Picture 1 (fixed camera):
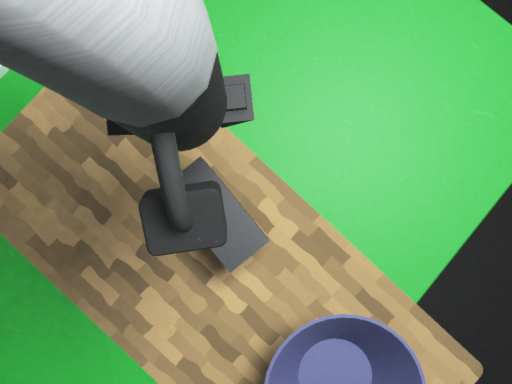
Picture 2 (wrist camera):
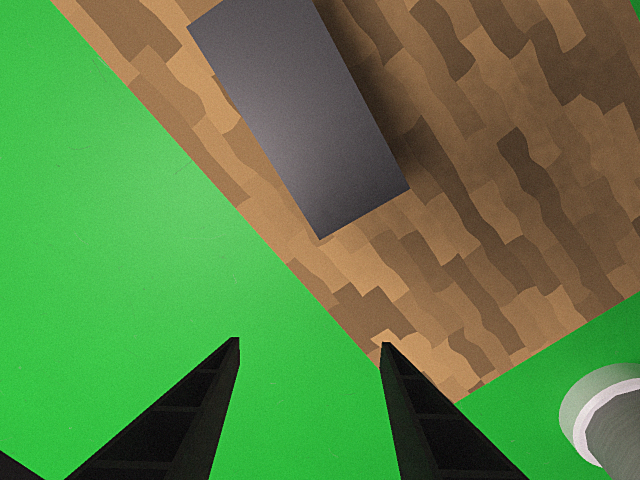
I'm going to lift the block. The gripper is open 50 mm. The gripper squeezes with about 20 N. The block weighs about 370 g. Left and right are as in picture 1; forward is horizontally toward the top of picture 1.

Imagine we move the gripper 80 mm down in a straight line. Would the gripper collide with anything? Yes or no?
No
